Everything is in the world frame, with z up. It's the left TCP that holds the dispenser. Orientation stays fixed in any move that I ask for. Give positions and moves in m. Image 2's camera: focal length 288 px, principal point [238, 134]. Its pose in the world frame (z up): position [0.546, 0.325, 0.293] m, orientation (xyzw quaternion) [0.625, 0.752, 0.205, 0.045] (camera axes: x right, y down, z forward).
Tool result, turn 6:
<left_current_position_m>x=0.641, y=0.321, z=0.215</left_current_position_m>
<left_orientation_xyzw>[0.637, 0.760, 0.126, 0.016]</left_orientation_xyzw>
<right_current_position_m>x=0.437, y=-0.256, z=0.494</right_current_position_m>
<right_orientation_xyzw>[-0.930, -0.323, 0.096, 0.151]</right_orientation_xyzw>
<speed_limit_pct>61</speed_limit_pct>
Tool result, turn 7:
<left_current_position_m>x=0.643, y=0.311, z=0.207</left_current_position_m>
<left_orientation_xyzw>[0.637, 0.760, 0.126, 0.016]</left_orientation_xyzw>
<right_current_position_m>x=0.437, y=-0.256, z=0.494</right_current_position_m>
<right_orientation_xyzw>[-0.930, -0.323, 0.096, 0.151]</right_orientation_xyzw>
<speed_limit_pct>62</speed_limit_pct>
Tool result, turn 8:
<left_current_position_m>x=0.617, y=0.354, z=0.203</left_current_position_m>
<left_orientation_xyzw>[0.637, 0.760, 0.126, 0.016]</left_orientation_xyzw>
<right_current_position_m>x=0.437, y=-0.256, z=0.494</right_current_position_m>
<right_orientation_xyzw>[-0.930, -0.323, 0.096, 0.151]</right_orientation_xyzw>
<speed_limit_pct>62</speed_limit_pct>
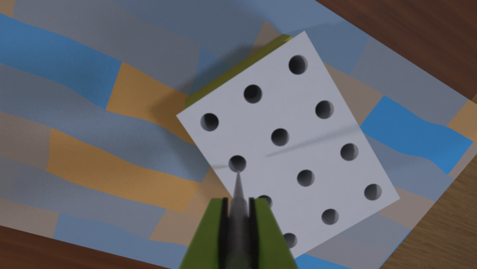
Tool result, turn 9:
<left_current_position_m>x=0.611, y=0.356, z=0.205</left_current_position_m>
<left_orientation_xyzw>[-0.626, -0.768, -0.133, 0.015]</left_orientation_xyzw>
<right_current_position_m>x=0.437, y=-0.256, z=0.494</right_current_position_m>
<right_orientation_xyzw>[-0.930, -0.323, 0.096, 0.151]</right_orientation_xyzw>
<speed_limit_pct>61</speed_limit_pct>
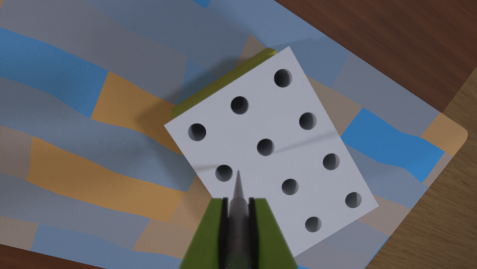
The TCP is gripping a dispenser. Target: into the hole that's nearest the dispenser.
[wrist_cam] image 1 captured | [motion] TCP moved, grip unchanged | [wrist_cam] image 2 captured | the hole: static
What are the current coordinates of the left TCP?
x=0.611, y=0.356, z=0.205
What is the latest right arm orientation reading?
[-0.930, -0.323, 0.096, 0.151]
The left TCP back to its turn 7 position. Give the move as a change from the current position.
x=0.032, y=-0.045, z=0.002
